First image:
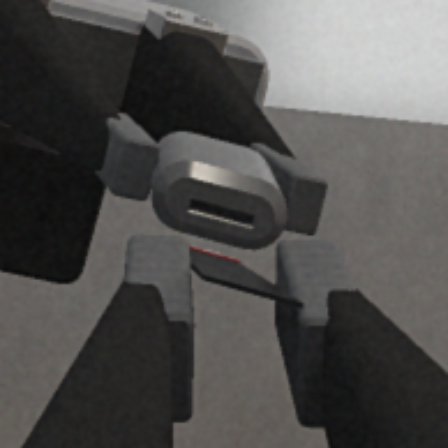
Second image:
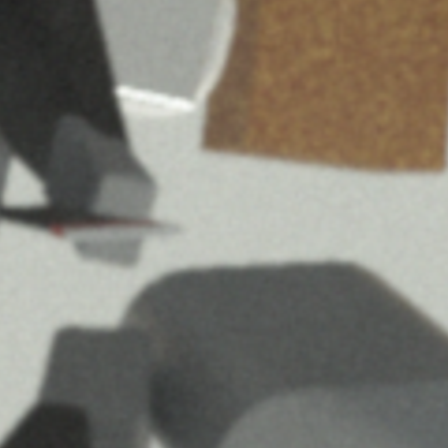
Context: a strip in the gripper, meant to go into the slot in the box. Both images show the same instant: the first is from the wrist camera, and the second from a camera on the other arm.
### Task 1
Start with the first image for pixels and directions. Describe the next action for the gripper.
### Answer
Swing the strip's back end 2.4 degrees left and 11.5 degrees down in the image, pivoting on its tip. Move the strip 4.3 mm right and 0.5 mm down in the image. Then push it straight in.

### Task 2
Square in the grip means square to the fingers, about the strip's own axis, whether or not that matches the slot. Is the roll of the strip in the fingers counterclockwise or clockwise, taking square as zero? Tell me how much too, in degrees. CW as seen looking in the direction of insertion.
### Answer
clockwise, 13.6 degrees
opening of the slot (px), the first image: (222, 213)
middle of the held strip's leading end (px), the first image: (199, 250)
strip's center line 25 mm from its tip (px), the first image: (216, 264)
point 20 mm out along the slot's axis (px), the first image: (230, 248)
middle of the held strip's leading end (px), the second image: (128, 233)
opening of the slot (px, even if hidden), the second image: (260, 323)
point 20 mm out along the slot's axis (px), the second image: (190, 248)
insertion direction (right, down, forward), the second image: [0.23, 0.00, -0.97]
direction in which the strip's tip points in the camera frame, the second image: [0.23, -0.20, -0.95]
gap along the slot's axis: 23.1 mm
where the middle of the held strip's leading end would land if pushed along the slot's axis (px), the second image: (200, 318)
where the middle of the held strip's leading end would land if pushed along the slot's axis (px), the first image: (193, 209)

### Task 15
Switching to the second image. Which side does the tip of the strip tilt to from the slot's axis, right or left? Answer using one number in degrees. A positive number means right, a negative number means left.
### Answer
0.7
